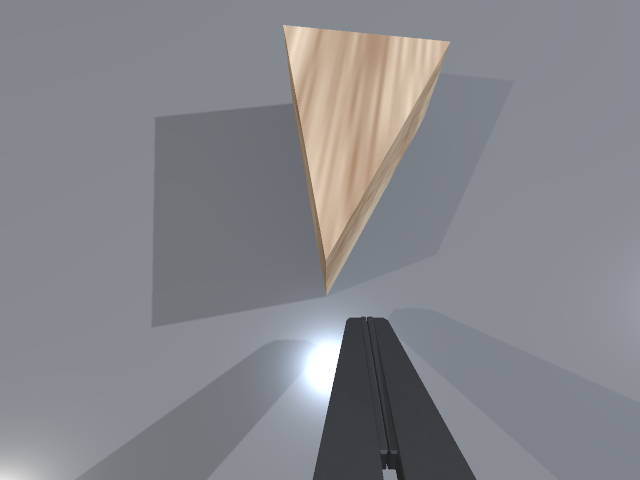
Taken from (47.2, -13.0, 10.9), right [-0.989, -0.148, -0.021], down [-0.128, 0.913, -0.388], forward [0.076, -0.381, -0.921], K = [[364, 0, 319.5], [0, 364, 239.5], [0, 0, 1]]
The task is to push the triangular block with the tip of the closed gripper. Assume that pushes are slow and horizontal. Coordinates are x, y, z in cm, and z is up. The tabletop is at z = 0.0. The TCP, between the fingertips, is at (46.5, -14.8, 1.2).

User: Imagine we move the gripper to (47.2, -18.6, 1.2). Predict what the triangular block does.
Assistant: It slides, and turns clockwise by about 15° (seen from above).
